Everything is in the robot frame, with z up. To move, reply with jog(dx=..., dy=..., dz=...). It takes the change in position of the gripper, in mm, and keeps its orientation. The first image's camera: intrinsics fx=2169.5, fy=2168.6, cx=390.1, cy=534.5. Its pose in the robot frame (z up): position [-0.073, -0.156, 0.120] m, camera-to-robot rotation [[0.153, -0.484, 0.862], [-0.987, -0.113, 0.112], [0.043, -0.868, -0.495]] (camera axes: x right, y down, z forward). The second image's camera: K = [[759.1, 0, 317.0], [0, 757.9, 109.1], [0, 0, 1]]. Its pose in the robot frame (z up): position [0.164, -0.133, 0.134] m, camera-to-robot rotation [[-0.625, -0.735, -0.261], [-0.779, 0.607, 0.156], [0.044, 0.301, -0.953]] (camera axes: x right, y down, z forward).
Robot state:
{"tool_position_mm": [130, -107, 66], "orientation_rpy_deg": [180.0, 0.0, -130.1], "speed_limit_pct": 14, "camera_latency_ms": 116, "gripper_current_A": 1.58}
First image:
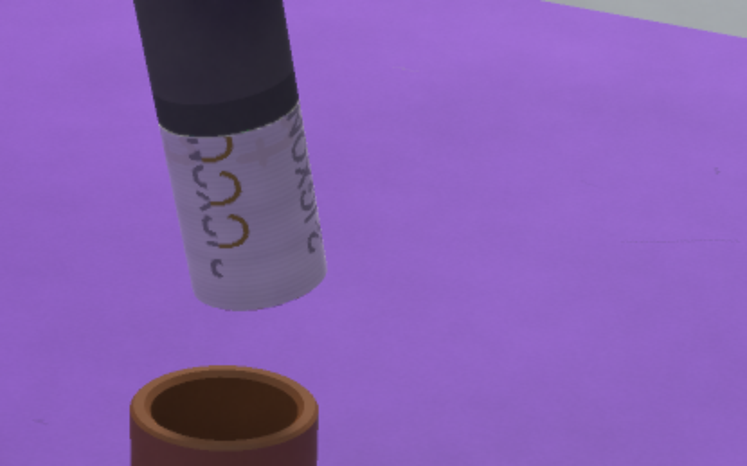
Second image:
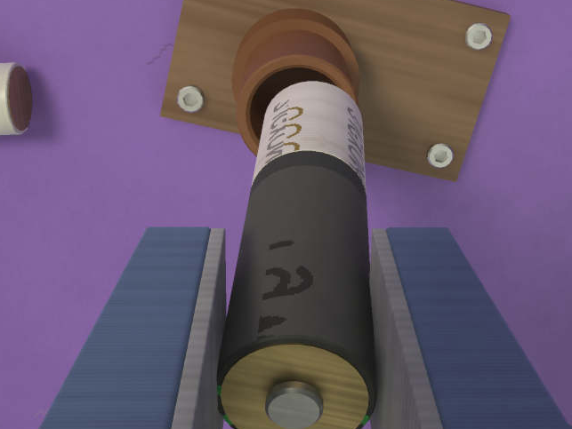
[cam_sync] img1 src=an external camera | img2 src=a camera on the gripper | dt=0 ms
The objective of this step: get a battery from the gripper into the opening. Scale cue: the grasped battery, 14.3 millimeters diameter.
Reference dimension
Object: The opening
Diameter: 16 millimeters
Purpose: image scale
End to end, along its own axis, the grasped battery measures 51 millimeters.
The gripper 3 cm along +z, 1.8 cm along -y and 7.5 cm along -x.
jog(dx=-75, dy=-18, dz=30)

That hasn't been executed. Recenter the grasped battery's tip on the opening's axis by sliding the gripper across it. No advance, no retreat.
jog(dx=-1, dy=4, dz=0)
